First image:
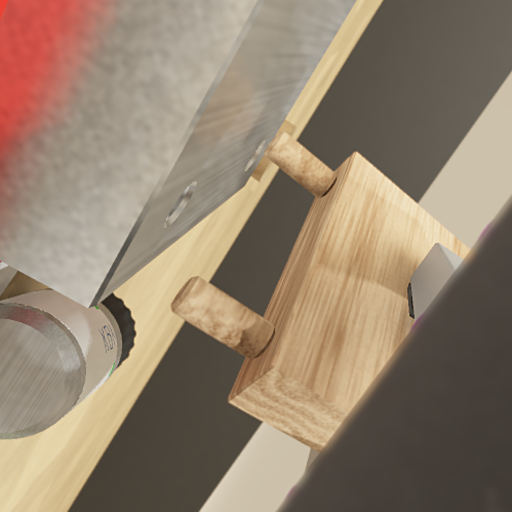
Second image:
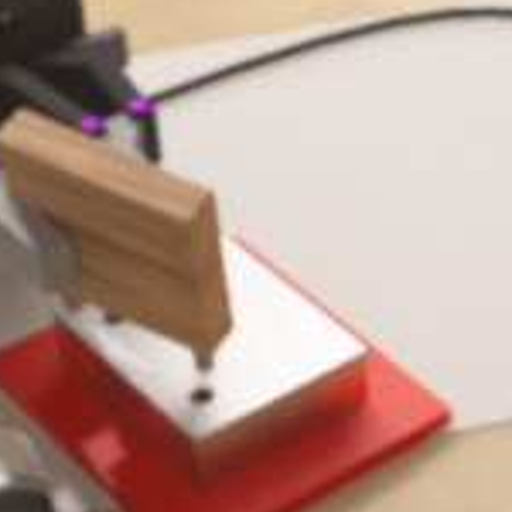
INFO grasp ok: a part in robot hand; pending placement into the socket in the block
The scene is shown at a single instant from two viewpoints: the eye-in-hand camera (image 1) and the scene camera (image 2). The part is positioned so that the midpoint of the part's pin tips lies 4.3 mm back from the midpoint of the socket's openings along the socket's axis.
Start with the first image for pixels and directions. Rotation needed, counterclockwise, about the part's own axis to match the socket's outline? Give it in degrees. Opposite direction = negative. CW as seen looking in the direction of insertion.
-21
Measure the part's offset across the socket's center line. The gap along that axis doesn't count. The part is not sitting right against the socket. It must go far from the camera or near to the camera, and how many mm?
Far from the camera, by 5 mm.
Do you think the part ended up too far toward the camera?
Yes
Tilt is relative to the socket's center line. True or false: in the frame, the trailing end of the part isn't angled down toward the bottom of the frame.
False
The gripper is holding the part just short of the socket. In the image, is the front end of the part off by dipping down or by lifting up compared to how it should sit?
up
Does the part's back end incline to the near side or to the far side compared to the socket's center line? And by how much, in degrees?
far side, 11 deg
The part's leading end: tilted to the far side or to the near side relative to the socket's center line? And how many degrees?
near side, 11 deg
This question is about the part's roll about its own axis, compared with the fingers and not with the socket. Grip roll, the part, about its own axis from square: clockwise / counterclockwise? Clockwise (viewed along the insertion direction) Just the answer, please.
counterclockwise
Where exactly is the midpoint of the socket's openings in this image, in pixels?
(225, 175)
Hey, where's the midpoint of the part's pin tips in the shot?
(234, 204)
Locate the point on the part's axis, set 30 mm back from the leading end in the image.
(371, 304)
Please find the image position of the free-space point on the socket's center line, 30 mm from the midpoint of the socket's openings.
(371, 268)
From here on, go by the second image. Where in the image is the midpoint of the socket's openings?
(157, 355)
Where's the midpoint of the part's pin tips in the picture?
(139, 336)
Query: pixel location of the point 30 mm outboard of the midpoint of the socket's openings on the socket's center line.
(145, 269)
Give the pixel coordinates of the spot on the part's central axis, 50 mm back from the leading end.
(112, 214)
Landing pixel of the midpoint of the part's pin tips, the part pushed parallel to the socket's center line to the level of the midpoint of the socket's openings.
(141, 348)
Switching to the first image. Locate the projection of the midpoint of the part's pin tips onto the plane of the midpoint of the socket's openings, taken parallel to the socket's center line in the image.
(210, 189)
